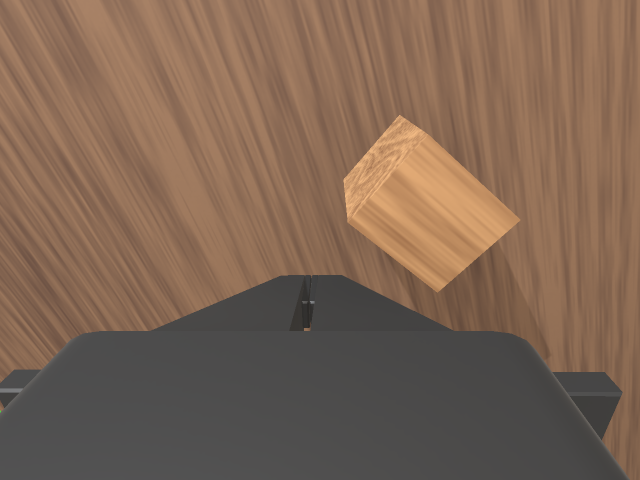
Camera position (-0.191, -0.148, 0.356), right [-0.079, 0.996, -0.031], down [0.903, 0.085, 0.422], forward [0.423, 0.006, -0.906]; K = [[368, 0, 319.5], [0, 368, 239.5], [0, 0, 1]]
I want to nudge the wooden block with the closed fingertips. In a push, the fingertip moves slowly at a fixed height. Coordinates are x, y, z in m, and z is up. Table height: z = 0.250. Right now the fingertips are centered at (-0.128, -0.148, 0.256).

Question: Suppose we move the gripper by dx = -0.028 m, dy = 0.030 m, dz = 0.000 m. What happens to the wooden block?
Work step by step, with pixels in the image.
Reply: The push goes from (312, 287) to (422, 213).
In the image, it goes mostly right.
The center of mass is at (416, 196). Projected to the push's height, it's at (409, 184).
The push's line passes below the center of mass.
Pushing right, below the center of mass, turns it counterclockwise.
Answer: It slides, and turns counterclockwise by about 40° (seen from above).
